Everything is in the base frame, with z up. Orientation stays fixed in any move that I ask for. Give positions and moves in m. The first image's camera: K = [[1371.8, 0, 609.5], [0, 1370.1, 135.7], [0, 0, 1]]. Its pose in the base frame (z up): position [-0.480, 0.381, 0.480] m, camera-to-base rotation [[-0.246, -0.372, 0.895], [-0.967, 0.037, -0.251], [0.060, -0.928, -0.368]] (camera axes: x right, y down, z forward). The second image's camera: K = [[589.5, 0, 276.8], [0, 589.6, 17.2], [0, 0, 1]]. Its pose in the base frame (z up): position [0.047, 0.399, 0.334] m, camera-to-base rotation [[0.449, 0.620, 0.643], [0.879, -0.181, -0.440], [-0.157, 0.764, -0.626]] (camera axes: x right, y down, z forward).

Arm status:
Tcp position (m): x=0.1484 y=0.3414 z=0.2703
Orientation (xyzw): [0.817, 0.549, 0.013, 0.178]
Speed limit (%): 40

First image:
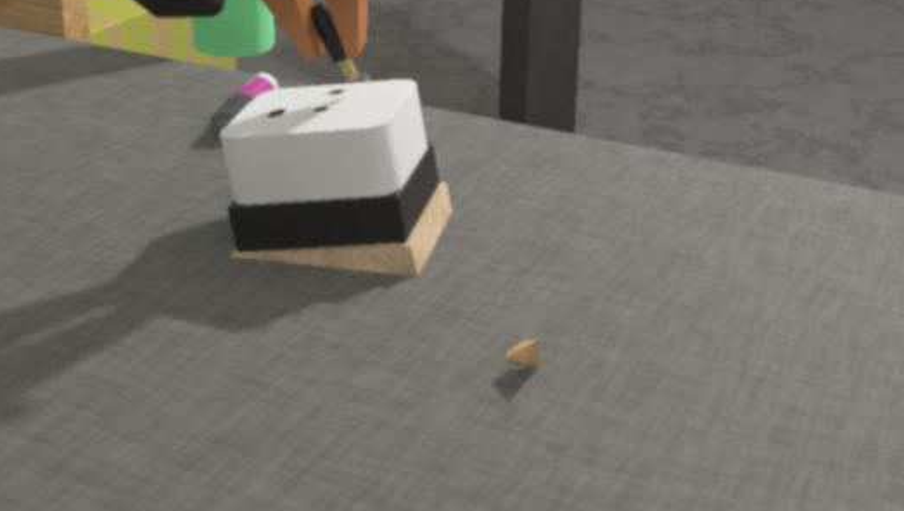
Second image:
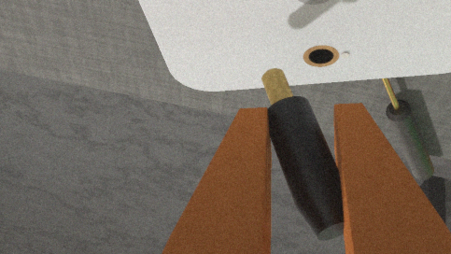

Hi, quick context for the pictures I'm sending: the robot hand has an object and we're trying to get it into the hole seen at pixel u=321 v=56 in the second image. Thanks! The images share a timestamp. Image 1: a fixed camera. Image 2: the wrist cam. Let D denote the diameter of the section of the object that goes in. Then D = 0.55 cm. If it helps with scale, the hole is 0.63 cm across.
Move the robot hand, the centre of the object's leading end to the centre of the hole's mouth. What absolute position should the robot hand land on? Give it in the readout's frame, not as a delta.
x=0.1570 y=0.3492 z=0.2606
